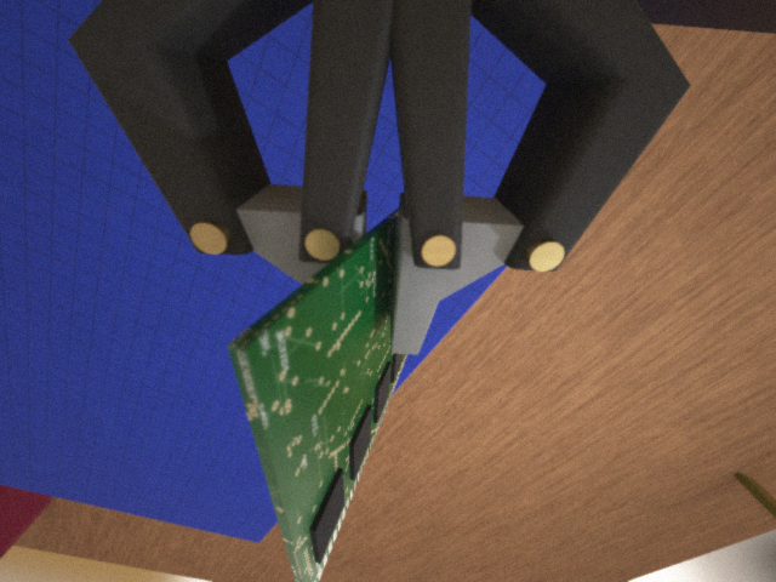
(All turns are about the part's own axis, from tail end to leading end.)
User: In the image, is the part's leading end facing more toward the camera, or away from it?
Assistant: Away

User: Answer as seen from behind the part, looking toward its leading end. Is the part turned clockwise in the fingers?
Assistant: Yes

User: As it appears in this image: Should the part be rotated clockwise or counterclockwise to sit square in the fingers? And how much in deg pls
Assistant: 18° counterclockwise
